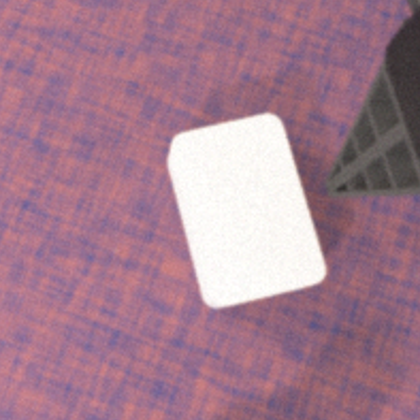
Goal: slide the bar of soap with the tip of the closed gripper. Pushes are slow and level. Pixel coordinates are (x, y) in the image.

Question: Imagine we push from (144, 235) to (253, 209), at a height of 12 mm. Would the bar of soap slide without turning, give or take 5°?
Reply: Yes
